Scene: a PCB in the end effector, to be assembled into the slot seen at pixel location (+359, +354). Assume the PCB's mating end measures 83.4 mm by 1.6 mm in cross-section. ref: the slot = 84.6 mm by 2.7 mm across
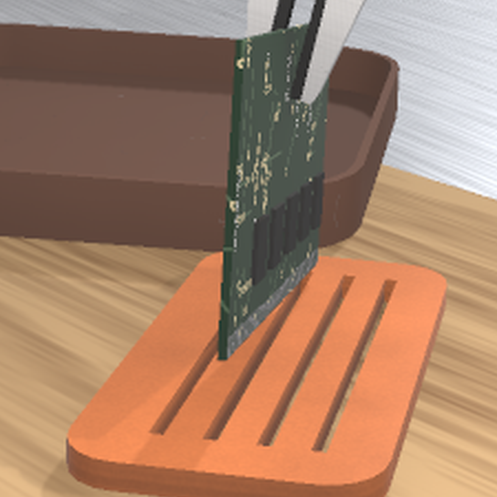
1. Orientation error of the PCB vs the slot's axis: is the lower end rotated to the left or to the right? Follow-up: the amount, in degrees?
Left, 1°
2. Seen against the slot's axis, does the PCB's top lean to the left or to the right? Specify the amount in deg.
Right, 1°
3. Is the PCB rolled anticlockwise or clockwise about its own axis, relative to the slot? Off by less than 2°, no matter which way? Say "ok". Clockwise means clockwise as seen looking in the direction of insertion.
ok
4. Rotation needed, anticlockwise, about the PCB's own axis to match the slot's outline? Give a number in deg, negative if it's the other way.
0
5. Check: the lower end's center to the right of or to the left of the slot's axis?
Left
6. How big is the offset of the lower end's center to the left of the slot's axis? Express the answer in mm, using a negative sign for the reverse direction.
17
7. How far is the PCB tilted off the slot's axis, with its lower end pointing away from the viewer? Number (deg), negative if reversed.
-8
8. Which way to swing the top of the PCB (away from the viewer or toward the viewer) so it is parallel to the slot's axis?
Toward
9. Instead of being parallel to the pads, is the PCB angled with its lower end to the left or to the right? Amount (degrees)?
Right, 13°
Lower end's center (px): [273, 306]
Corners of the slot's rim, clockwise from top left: [384, 280], [396, 281], [327, 450], [312, 448]
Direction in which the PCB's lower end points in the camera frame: [-0.07, 0.99, 0.08]
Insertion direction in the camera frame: [-0.06, 0.97, 0.22]
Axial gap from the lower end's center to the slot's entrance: 9 mm
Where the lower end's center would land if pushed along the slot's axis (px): [272, 349]
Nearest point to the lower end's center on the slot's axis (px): [362, 310]
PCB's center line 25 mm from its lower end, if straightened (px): [278, 185]
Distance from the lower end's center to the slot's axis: 17 mm
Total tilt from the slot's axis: 8°
